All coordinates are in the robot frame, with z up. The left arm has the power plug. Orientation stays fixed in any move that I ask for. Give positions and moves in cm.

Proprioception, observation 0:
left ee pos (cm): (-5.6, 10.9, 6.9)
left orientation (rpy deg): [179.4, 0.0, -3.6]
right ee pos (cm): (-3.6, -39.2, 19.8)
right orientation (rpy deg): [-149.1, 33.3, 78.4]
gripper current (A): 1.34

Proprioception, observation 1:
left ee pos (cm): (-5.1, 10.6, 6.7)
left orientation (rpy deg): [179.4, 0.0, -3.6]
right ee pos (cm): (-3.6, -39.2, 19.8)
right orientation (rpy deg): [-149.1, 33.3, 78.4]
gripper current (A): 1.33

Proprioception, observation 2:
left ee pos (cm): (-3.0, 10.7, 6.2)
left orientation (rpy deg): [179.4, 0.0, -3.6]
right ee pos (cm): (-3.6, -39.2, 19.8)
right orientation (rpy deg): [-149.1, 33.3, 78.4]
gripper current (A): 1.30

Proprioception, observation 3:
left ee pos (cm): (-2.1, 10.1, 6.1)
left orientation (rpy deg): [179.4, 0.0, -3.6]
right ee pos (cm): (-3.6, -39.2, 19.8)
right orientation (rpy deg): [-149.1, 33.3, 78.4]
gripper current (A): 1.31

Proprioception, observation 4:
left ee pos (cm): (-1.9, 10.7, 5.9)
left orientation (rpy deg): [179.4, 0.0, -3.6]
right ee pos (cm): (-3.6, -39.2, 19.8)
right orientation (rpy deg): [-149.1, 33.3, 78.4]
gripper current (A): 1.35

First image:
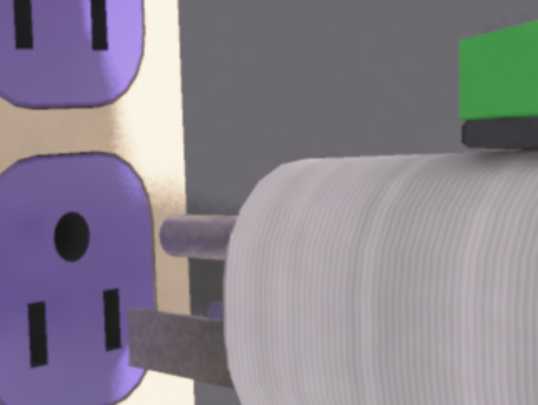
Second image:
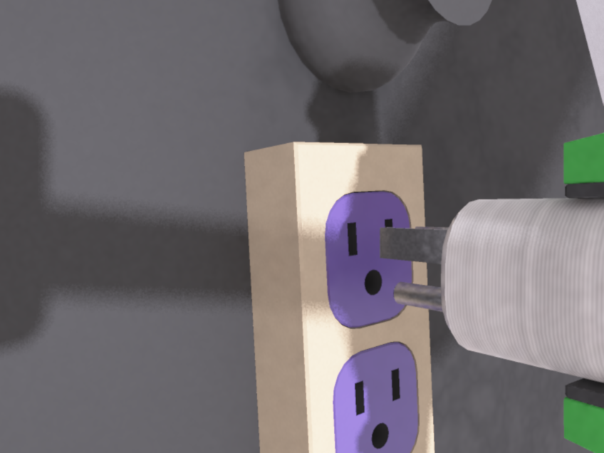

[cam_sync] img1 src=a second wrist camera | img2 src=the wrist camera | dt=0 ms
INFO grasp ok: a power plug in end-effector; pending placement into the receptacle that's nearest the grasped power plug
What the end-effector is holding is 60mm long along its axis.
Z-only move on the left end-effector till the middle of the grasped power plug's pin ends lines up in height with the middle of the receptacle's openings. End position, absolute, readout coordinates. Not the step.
(-1.9, 10.7, 4.8)
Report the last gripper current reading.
1.35 A
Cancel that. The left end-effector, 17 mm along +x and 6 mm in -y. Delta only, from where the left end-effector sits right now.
(1.7, -0.6, 0.0)
